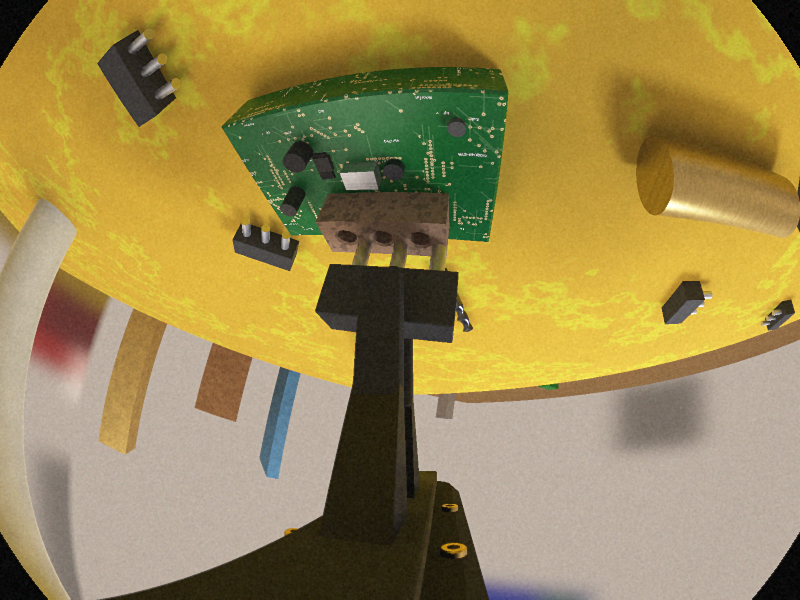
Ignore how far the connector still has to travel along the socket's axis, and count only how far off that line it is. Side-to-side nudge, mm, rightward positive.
-6 mm
